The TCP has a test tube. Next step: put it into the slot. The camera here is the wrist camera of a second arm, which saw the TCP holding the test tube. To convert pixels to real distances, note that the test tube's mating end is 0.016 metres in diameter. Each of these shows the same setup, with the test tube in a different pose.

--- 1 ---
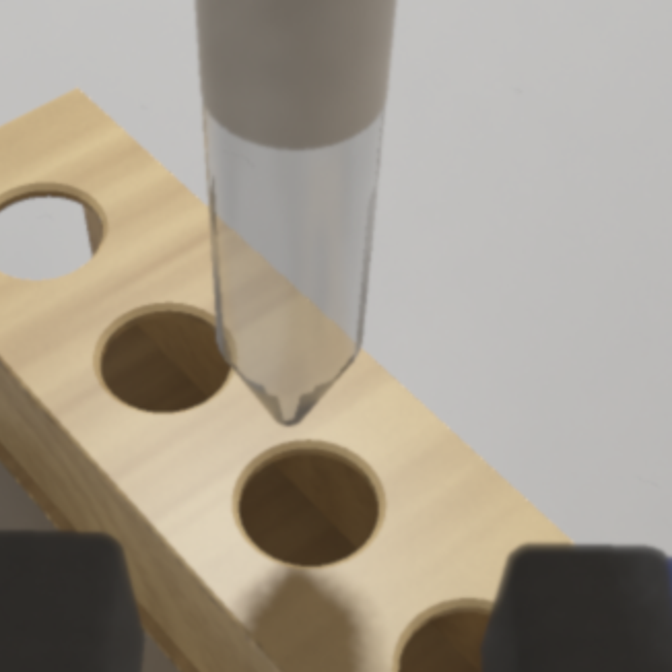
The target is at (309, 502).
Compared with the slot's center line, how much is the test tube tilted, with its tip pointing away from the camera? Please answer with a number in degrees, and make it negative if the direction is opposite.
0

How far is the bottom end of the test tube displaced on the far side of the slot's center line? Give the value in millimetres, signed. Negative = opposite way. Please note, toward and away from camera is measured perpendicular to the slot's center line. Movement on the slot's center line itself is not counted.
-0.6

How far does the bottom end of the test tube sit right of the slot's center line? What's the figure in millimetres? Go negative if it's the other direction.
-3.0
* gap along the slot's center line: 20.2 mm

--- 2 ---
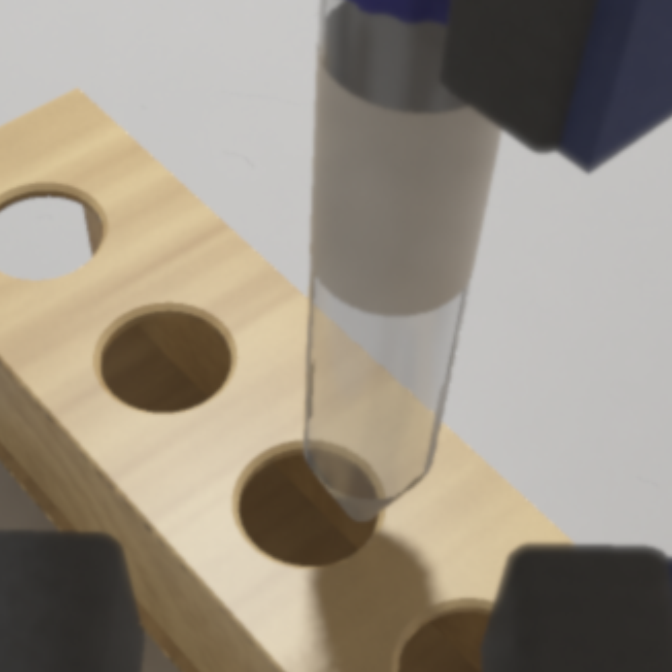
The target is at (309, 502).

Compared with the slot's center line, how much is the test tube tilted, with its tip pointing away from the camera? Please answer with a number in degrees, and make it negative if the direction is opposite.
0

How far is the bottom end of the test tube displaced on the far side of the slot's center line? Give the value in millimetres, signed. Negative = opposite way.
-2.5

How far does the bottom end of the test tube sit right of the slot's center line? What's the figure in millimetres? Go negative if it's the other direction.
7.0
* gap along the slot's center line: 3.3 mm

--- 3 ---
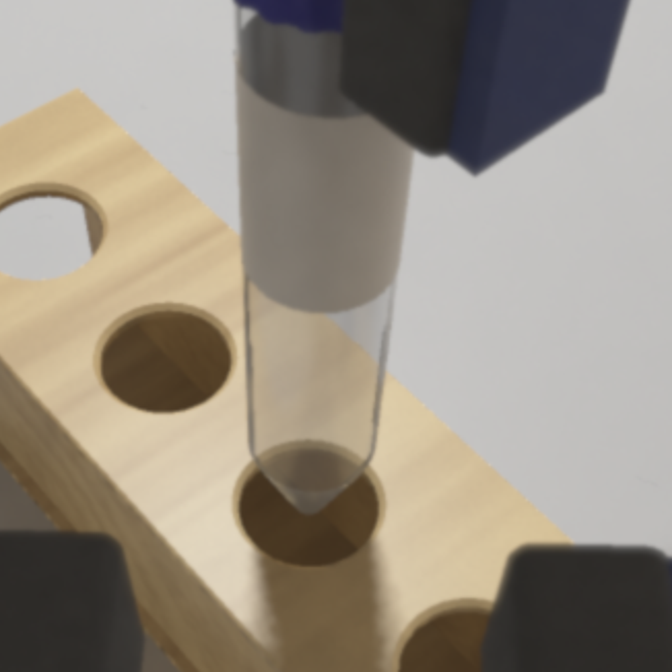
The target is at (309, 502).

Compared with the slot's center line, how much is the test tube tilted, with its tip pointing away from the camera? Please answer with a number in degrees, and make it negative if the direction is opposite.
0

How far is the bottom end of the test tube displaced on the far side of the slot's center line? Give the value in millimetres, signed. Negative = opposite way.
0.0

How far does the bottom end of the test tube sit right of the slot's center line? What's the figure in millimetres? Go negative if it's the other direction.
0.0
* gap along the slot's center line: 0.2 mm

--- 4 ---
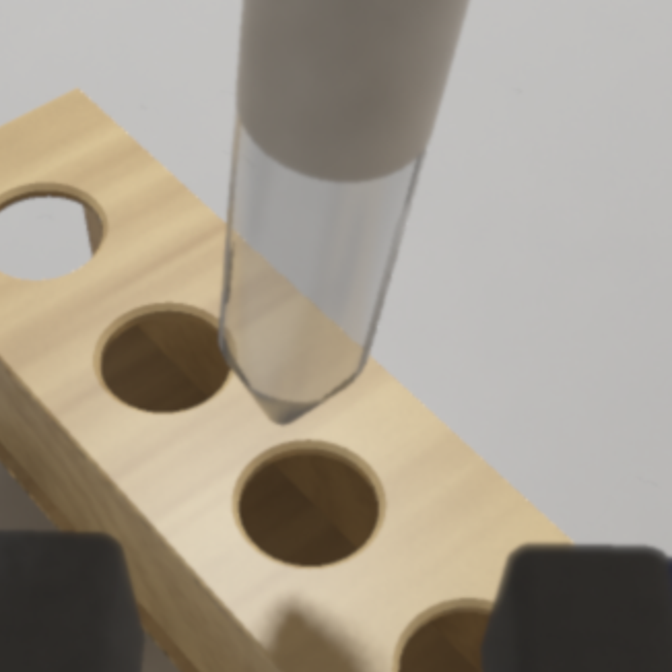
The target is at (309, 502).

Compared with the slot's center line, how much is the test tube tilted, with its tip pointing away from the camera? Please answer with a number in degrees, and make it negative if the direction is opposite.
5

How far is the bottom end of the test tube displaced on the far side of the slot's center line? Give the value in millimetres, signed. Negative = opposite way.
-3.5

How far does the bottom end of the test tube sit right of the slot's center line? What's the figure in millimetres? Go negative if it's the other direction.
-3.7
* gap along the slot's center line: 24.4 mm

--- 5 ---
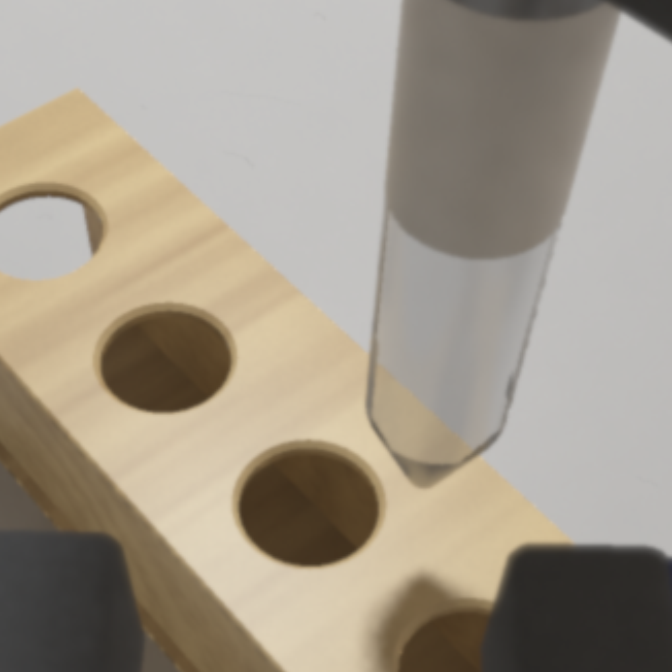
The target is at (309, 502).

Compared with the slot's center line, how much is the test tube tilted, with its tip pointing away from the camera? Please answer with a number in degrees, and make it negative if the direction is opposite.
1

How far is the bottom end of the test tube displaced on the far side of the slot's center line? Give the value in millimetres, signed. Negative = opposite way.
-3.3

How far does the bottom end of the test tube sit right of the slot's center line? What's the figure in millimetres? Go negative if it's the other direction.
14.1
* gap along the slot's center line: 14.0 mm

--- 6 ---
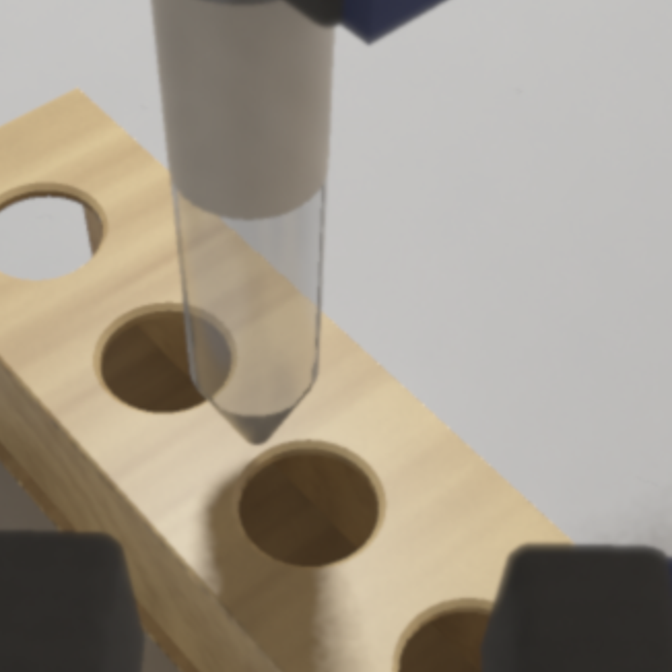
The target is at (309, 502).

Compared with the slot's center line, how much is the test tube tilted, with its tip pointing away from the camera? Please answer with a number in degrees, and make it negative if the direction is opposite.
0

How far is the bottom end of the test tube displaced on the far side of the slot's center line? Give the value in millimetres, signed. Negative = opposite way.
7.7

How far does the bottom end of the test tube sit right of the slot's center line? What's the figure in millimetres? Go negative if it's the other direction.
-7.1
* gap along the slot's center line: 5.0 mm
